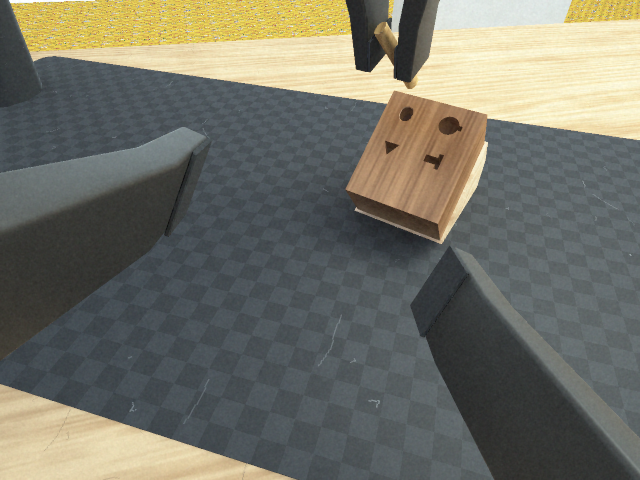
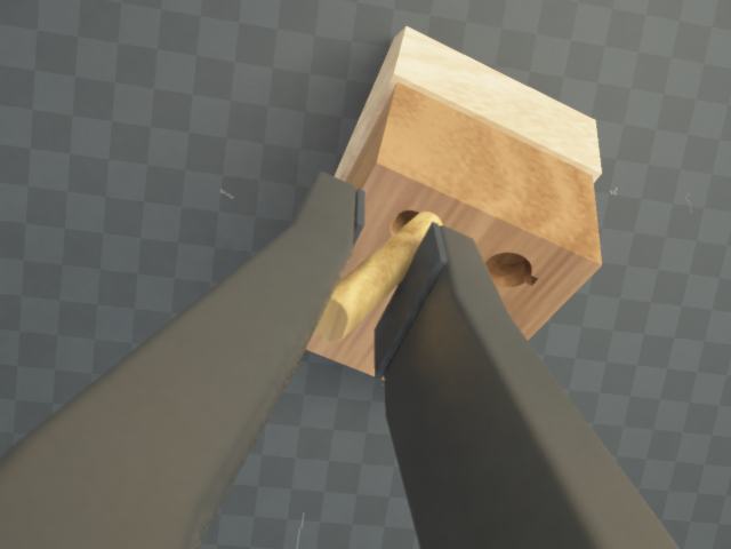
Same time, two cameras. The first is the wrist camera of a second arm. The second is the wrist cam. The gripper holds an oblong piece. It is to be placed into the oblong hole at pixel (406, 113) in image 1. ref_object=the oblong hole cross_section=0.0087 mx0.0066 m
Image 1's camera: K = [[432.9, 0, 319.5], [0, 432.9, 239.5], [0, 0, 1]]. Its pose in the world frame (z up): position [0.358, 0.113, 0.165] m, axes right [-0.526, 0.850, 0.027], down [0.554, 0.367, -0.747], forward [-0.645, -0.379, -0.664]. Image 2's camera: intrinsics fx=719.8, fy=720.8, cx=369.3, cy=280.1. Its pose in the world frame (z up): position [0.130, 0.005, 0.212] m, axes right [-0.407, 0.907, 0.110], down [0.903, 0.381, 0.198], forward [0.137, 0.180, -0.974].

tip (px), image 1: (412, 83)
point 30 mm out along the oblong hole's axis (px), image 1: (399, 81)
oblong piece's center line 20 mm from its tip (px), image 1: (395, 54)
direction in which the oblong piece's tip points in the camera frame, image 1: [0.57, 0.47, 0.67]
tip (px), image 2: (426, 230)
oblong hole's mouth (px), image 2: (408, 226)
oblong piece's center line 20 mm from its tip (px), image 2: (379, 274)
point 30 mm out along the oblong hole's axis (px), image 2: (389, 329)
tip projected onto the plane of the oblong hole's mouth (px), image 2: (432, 191)
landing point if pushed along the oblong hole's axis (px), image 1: (414, 96)
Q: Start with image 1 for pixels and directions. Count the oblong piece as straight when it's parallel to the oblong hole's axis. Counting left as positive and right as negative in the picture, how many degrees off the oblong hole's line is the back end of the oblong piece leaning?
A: 17°
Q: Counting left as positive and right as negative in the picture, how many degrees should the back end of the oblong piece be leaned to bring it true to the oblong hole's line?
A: -17°
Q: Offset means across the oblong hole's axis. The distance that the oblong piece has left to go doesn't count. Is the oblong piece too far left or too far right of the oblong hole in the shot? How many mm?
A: Right, 6 mm
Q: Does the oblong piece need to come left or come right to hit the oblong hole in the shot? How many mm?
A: Left, 6 mm
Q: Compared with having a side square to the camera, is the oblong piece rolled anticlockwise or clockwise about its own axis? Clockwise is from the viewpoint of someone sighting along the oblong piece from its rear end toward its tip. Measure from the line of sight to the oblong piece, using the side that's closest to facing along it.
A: clockwise
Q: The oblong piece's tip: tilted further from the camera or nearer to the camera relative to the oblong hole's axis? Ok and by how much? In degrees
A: 18° nearer
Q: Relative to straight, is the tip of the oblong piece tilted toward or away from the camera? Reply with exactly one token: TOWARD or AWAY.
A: TOWARD
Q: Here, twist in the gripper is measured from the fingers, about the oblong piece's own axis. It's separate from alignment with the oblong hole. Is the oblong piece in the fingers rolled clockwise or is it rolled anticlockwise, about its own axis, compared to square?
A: anticlockwise
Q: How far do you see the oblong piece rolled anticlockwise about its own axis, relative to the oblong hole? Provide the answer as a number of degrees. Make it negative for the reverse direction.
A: 11
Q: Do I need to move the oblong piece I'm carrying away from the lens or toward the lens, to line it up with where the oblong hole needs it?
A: I need to move it toward the lens.
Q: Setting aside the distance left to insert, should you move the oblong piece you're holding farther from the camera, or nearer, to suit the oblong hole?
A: Nearer
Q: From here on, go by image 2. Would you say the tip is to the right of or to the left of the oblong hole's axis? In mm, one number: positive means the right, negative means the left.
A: 4
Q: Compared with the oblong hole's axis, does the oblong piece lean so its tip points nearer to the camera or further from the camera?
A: further
